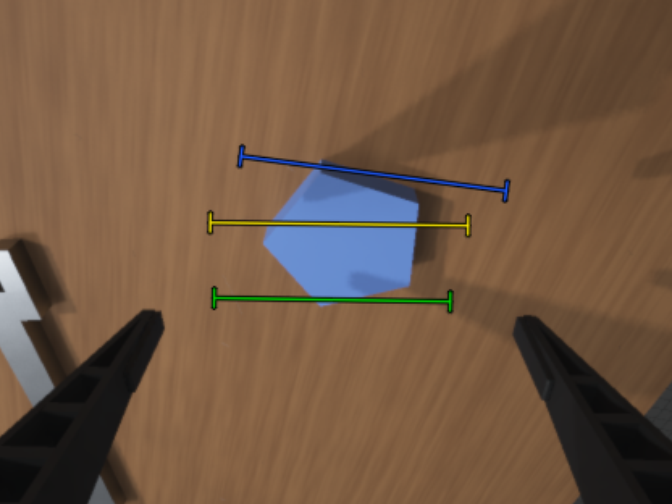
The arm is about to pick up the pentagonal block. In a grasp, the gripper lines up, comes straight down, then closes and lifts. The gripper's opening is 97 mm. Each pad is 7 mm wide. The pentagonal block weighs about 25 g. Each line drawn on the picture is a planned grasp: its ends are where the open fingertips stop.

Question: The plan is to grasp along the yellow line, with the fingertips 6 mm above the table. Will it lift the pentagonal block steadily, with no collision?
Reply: Yes
